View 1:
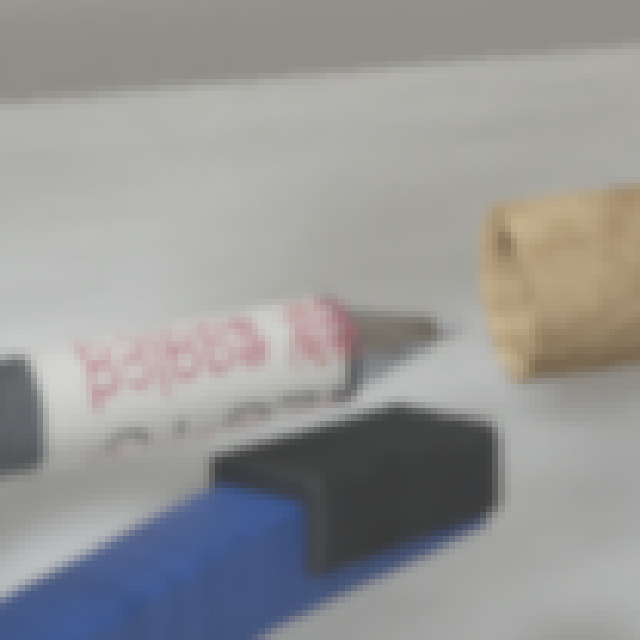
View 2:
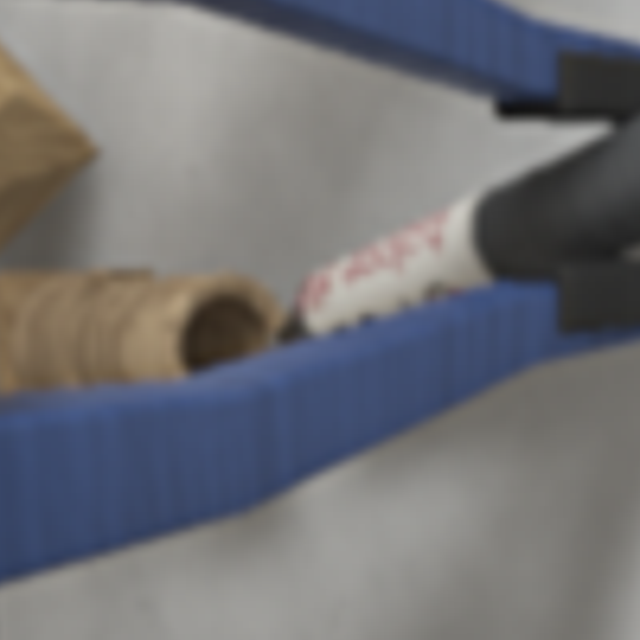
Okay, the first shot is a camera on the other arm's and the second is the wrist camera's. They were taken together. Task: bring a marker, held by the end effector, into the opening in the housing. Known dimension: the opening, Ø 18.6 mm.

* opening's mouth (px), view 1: [504, 293]
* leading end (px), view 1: [461, 325]
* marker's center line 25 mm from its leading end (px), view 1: [299, 357]
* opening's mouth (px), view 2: [232, 349]
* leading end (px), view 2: [271, 344]
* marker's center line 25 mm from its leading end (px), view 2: [355, 307]
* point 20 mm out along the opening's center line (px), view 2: [299, 349]
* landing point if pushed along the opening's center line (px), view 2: [250, 344]
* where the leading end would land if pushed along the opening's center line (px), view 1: [507, 318]
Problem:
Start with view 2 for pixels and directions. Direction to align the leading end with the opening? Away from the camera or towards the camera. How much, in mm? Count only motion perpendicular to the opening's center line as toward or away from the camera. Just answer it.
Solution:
3.5 mm towards
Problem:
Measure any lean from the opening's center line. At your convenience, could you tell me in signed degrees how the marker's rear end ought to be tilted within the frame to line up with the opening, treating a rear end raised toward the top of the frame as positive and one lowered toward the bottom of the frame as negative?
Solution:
-13.3°
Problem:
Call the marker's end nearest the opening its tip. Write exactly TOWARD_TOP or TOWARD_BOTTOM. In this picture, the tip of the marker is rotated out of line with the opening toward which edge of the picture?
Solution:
TOWARD_BOTTOM
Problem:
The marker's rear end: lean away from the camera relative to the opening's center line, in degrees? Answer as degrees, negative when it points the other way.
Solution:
-1.3
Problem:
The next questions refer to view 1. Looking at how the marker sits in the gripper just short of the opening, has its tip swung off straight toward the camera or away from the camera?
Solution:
Its tip has swung 13.1° away from the camera.
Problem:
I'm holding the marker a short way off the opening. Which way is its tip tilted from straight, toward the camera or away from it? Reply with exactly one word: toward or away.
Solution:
away
